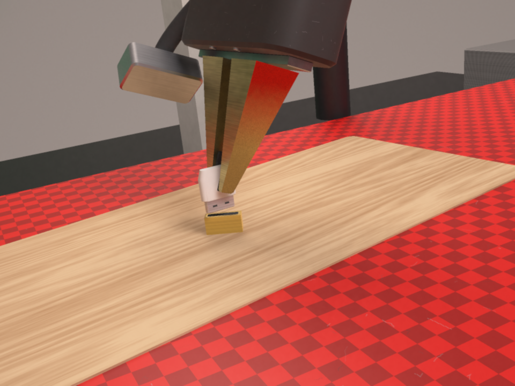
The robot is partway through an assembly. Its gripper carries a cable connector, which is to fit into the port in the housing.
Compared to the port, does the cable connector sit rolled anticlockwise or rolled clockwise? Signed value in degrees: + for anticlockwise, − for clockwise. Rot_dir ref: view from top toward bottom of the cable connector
+33

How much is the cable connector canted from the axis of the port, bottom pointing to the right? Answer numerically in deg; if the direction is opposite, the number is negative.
0

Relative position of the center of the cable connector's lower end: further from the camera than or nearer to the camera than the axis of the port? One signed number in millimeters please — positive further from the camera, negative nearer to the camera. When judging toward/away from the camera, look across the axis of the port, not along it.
-2.1

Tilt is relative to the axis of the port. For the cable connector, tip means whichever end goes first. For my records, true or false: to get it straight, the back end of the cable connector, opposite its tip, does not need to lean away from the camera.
True

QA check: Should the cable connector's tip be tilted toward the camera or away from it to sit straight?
The tip should be tilted 4° away from the camera.

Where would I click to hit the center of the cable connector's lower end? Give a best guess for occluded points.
(220, 209)

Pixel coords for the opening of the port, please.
(222, 214)

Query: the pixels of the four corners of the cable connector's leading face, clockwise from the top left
(205, 212), (232, 205), (235, 206), (208, 213)

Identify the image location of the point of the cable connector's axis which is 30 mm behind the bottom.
(214, 168)

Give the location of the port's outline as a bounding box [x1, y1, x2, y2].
[207, 211, 238, 216]

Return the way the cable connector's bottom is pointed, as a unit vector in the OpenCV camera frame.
[0.12, 0.96, 0.26]

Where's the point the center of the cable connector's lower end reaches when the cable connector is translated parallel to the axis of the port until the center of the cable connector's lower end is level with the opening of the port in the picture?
(221, 215)
